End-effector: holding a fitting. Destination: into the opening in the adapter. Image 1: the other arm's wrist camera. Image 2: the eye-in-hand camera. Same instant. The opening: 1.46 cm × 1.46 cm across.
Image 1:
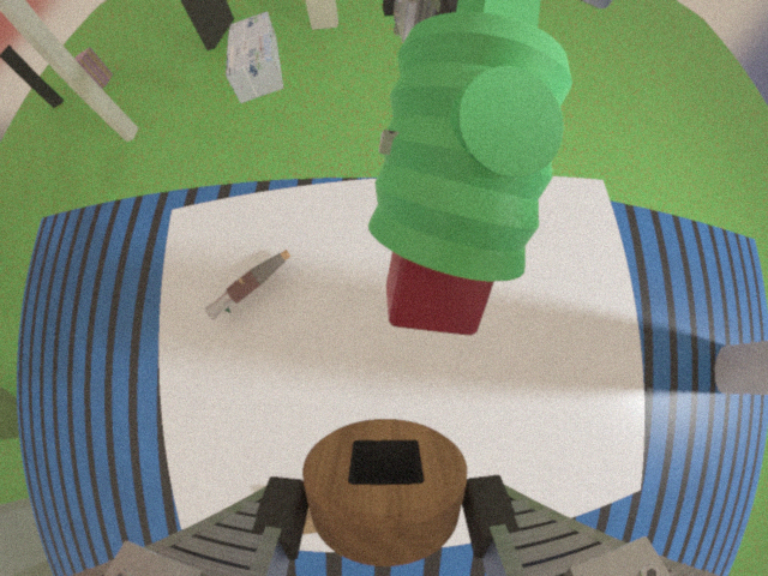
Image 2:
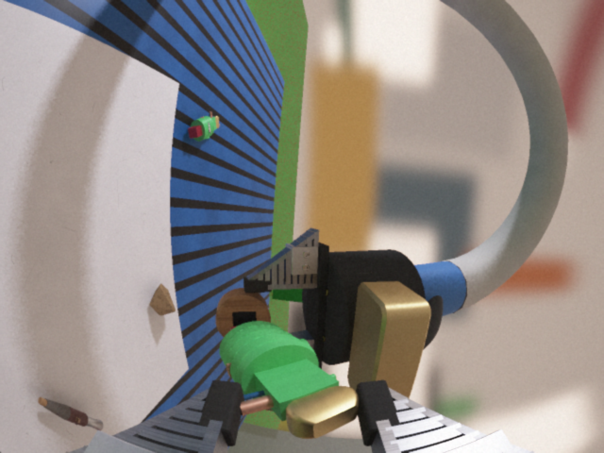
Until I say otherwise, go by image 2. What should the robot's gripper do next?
Tilt the fitting's tail end 15° left and 10° away from the camera, pivoting on its tip. Twist it 2° clockwise, as seen from its tail end. Shift the fitting 7.2 mm away from the camera. Then slide it straight in.
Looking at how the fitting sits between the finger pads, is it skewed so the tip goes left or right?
Left
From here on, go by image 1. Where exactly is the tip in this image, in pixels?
(427, 309)
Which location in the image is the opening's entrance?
(385, 460)
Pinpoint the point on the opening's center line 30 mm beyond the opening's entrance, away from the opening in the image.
(385, 321)
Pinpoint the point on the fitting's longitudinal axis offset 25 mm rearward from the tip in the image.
(463, 159)
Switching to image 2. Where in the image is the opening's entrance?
(244, 322)
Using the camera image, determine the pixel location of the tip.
(245, 338)
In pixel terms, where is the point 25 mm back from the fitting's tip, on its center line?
(264, 357)
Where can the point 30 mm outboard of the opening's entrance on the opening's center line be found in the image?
(247, 348)
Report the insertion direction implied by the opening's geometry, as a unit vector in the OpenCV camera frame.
[-0.25, -0.09, 0.96]
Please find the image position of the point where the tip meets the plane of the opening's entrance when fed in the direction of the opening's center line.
(243, 311)
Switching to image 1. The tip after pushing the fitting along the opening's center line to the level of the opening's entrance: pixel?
(420, 459)
